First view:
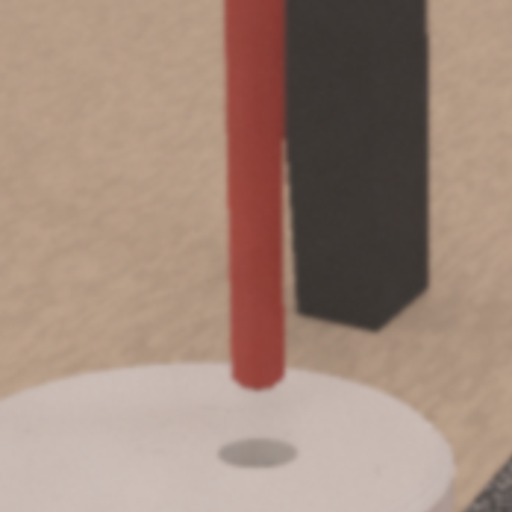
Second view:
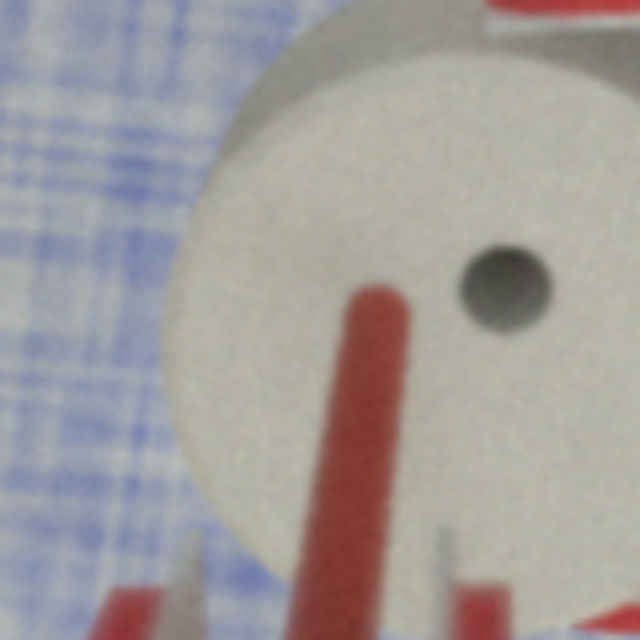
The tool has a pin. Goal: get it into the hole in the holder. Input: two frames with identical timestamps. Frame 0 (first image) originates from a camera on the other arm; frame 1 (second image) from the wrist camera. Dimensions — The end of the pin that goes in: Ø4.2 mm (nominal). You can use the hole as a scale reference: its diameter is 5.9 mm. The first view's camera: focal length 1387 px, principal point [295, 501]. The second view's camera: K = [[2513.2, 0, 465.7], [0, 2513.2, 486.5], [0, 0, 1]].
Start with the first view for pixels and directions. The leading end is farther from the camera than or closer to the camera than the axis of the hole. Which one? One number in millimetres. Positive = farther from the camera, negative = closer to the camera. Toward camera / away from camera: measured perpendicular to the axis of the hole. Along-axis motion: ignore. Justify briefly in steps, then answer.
The first view: leading end at [257, 384], hole at [257, 453]
The second view: leading end at [378, 313], hole at [506, 289]
Let g be the gap along the axis, d the offset away from the first view's camera, and s the offset to the right in the first view
s ≈ 0.1 mm
In the first view it looks 5.3 mm out along the axis: 0.93 g + 0.37 d = 5.3
In the second view it looks -7.8 mm across the axis (right is positive): -1.0 d - 0.09 s = -7.8
Solving: g = 2.6 mm, d = 7.8 mm
=> 7.8
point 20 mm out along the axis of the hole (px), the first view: [254, 177]
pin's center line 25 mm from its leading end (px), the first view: [254, 47]
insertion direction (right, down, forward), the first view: [0.00, 0.91, 0.40]
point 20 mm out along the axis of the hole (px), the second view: [506, 401]
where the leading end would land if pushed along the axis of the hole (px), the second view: [380, 300]
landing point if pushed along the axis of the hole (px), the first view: [258, 415]
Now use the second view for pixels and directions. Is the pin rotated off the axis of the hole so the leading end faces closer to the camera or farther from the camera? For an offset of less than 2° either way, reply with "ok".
ok
